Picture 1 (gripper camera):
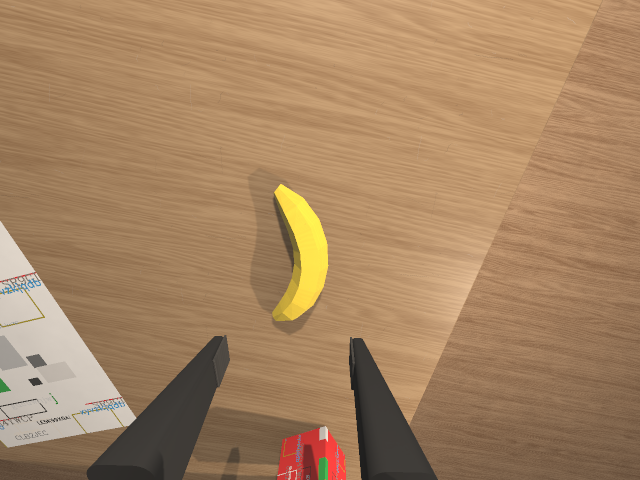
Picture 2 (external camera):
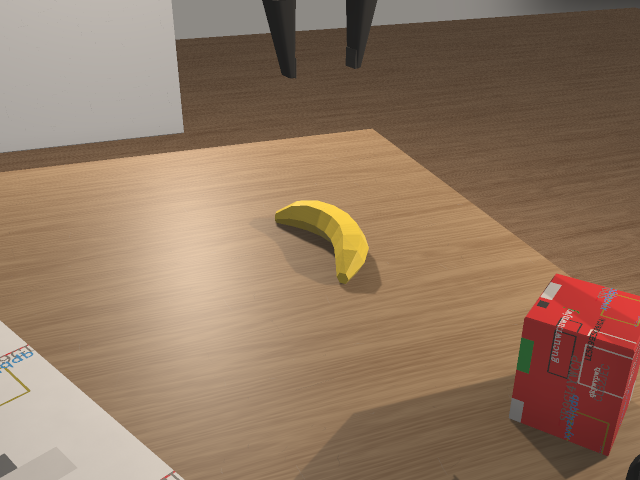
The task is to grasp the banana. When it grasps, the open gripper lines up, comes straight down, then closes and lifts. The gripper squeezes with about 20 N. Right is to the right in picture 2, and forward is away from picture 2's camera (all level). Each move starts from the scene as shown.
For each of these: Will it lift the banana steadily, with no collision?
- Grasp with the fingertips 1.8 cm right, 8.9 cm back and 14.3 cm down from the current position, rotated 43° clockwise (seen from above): No.
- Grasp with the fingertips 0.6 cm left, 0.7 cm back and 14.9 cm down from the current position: Yes.
